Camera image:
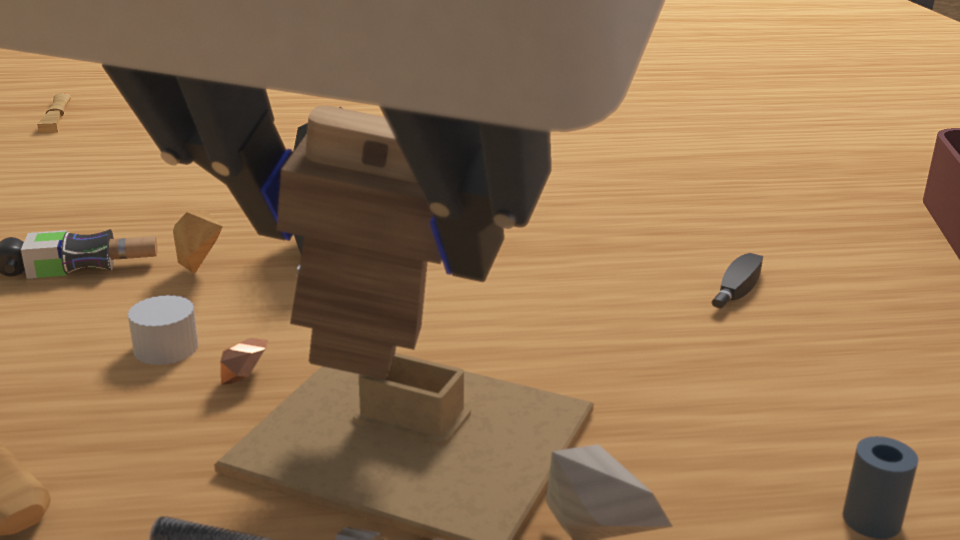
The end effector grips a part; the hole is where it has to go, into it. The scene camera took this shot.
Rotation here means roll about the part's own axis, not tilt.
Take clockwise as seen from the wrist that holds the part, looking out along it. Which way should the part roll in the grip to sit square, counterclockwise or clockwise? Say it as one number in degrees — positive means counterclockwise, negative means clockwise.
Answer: -17
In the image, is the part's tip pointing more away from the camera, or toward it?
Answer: Away
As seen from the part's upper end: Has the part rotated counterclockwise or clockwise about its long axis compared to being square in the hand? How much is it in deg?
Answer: Counterclockwise, 17 deg
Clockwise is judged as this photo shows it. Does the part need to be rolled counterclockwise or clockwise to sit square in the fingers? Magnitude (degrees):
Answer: Clockwise, 17 deg
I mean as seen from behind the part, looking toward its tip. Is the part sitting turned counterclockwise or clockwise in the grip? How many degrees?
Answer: Counterclockwise, 17 deg
